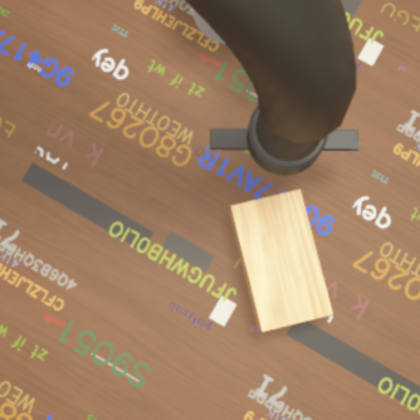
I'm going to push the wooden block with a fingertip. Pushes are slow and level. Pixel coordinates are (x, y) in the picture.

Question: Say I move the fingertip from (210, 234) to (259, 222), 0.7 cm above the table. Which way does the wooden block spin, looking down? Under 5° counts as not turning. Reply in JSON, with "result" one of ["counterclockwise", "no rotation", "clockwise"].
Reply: {"result": "clockwise"}
